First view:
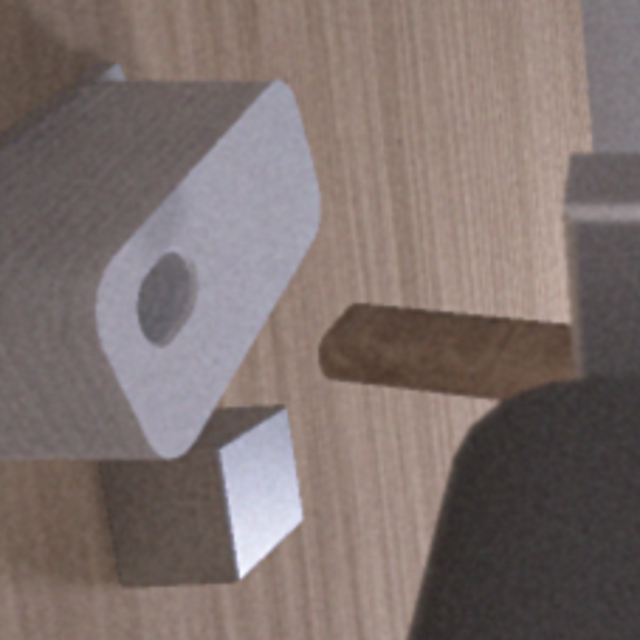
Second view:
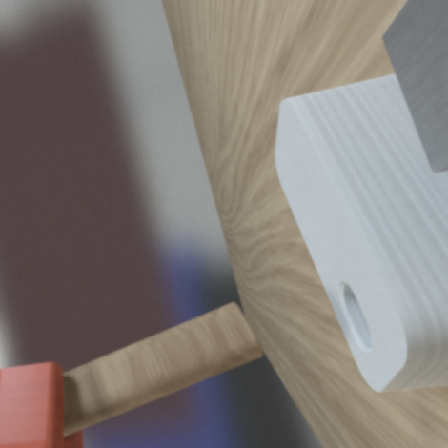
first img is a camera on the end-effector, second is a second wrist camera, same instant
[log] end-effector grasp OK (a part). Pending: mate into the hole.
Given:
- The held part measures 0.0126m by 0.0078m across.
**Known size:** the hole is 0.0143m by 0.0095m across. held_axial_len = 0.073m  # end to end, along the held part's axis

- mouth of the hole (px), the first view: (169, 296)
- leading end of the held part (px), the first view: (343, 340)
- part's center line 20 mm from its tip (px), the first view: (476, 355)
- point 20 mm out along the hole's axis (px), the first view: (316, 296)
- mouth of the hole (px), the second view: (353, 315)
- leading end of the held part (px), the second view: (248, 327)
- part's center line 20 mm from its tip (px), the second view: (163, 363)
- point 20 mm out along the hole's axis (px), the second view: (258, 328)
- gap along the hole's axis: 0.023 m
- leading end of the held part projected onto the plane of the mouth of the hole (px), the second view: (364, 312)
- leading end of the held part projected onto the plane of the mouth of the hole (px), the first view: (177, 340)
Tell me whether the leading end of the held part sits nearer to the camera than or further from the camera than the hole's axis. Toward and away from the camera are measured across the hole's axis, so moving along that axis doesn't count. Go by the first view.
further
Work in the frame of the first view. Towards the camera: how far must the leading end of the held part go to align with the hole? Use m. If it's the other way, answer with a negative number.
0.002
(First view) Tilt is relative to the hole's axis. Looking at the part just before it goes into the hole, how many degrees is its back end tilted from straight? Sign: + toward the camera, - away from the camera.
+13°
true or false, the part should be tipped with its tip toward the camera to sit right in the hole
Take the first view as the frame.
true
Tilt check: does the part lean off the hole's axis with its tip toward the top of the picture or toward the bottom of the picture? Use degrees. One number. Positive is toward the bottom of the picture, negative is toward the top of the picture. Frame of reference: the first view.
-5
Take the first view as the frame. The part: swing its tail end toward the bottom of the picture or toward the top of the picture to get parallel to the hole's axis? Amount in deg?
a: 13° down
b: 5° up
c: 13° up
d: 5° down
b
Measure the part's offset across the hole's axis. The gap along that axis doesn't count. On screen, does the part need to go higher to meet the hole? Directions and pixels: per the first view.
Yes
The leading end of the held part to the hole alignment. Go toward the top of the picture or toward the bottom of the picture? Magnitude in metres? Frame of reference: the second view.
0.000 m
